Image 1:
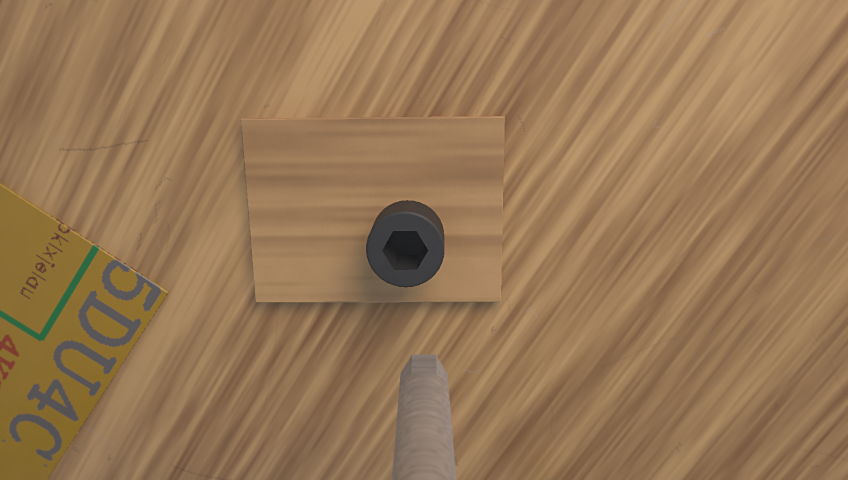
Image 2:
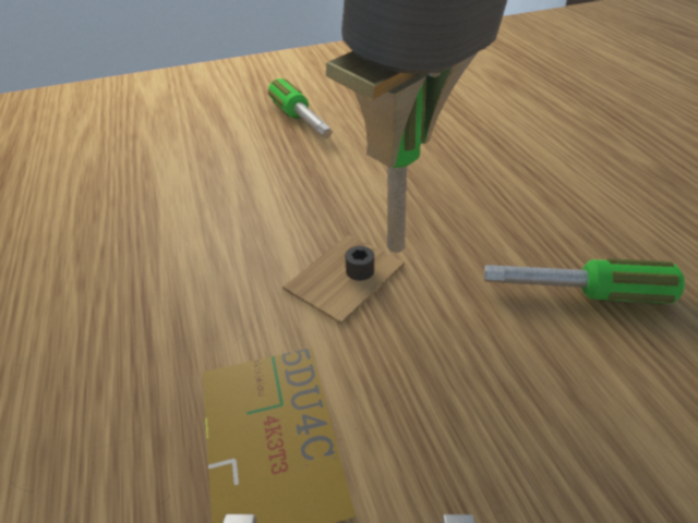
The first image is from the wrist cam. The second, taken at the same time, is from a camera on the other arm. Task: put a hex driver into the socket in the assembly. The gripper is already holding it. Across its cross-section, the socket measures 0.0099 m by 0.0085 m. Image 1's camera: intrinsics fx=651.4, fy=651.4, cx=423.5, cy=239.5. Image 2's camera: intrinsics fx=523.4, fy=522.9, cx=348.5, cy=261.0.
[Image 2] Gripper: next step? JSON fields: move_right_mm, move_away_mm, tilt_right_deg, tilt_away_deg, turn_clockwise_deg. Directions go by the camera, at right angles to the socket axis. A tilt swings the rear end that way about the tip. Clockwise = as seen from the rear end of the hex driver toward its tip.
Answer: {"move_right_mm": -19.8, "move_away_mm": 9.7, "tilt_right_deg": 1, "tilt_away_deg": -2, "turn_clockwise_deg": -1}
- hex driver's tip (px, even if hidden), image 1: [423, 372]
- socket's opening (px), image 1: [405, 250]
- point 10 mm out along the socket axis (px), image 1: [402, 264]
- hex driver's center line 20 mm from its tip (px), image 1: [423, 421]
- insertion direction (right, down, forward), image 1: [0.03, -0.26, 0.97]
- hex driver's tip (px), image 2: [396, 248]
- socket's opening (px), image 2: [359, 254]
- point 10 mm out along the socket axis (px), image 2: [359, 241]
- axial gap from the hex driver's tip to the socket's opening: 13.1 mm
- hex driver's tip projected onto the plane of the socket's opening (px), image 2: [395, 266]
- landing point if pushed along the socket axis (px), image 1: [425, 345]
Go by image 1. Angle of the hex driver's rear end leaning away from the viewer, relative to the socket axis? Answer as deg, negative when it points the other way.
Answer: -2
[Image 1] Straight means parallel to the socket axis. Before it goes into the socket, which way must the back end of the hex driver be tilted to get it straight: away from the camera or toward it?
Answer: The back end must be tilted 2° away from the camera.
